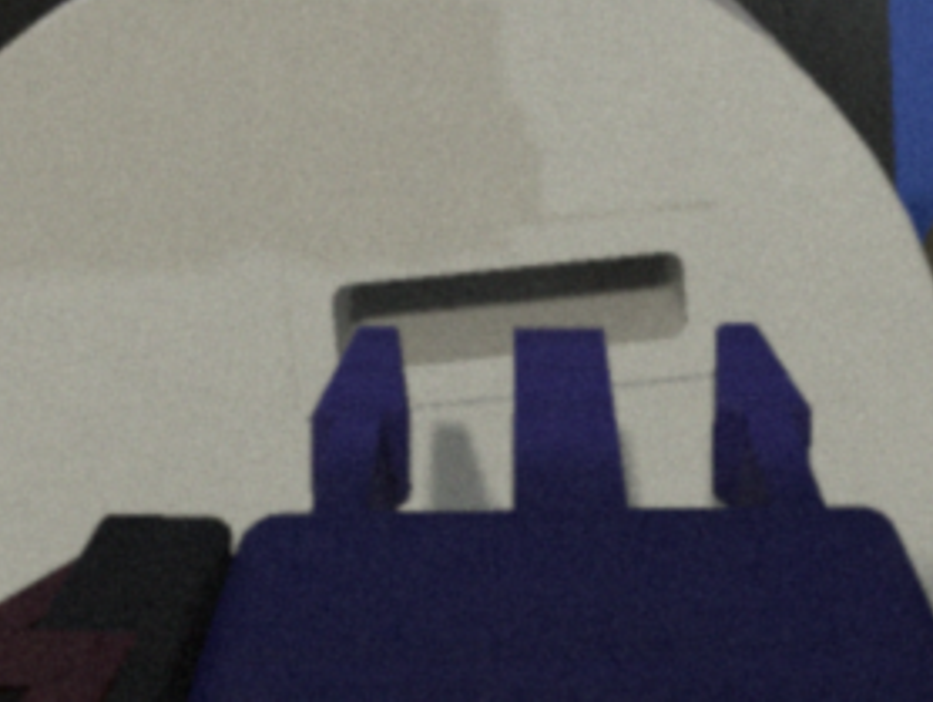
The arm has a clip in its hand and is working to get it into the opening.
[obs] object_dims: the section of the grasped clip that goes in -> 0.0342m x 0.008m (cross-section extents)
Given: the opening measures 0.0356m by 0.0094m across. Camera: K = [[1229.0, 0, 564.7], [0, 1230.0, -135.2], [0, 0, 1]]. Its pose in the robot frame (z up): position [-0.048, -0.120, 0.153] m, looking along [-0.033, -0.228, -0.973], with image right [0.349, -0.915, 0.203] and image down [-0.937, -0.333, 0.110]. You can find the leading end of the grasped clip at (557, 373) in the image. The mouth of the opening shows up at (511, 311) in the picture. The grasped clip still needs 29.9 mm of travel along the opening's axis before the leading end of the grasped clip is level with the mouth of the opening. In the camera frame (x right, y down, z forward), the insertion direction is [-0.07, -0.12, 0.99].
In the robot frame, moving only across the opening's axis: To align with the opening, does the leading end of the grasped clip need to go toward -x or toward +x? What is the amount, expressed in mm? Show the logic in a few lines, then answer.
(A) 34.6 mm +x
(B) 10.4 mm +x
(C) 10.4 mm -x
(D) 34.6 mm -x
Move to the right ≈ -3.5 mm, along [0.43, -0.89, 0.13]
Move further from the camera ≈ 9.9 mm, along [-0.90, -0.43, 0.00]
x: -3.5 × 0.43 + 9.9 × -0.9 = -10.4 mm
Final answer: C

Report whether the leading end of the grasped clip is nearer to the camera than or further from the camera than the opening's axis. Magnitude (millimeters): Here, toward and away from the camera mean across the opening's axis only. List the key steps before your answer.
Leading end at (557, 373), opening at (511, 311)
Gap along the axis ≈ 29.9 mm
Pushed straight in, it lands at (538, 214)
Its miss has a component of 93.4 px nearer to the camera
Scale that way ≈ 9.46 px/mm
Offset = 93.4 / 9.46 = 9.9 mm
Final answer: 9.9 mm nearer

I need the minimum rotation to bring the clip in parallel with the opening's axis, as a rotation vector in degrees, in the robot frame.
[1, 2, 0]

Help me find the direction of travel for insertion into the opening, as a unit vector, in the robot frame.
[0.06, -0.12, -0.99]

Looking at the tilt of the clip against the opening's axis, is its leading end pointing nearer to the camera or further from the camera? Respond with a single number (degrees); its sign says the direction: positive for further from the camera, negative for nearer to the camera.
-1

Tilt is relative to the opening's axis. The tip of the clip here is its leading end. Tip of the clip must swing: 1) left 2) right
1

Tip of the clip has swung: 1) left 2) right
2

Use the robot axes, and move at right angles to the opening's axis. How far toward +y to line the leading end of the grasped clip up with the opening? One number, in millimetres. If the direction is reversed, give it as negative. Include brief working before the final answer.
Move to the right ≈ -3.5 mm, along [0.43, -0.89, 0.13]
Move further from the camera ≈ 9.9 mm, along [-0.90, -0.43, 0.00]
y: -3.5 × -0.89 + 9.9 × -0.43 = -1.1 mm
Final answer: -1.1

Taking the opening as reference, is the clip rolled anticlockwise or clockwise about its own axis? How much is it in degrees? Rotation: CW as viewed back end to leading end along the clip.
5° clockwise

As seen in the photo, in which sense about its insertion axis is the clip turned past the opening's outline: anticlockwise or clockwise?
clockwise
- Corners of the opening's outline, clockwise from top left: (329, 285), (682, 249), (688, 337), (338, 374)
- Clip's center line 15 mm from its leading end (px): (565, 502)
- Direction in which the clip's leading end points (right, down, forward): [-0.04, -0.15, 0.99]
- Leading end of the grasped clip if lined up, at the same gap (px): (522, 498)
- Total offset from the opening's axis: 10.5 mm
